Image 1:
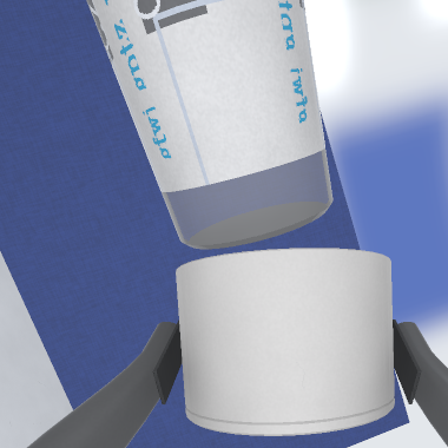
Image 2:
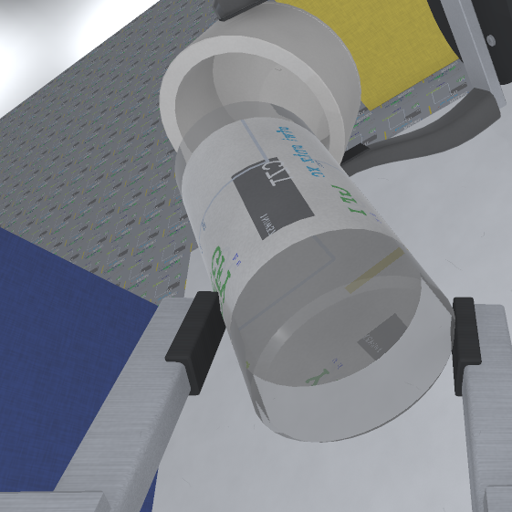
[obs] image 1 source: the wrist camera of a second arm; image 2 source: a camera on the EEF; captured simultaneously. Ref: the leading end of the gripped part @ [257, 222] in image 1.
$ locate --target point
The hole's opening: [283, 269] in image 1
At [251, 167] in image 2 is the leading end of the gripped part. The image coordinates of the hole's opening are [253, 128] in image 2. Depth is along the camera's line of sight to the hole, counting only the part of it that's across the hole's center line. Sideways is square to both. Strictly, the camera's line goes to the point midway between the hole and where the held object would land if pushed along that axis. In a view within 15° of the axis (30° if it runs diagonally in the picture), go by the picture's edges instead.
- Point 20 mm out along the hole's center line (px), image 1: [280, 210]
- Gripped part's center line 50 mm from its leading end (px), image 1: [207, 35]
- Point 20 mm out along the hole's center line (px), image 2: [238, 152]
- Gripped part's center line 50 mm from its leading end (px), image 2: [289, 234]
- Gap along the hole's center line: 16.6 mm
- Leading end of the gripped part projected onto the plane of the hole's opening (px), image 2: [263, 147]
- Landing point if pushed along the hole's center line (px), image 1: [259, 271]
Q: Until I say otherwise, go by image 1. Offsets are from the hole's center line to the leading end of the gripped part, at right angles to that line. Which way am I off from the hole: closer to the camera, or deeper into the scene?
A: Deeper into the scene.
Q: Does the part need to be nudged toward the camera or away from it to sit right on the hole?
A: Toward it
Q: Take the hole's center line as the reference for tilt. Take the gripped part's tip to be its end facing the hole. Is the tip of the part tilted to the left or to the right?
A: The tip is tilted to the right.
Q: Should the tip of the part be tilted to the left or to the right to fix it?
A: The tip should be tilted to the left.
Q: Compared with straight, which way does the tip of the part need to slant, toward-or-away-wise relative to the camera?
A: Toward the camera
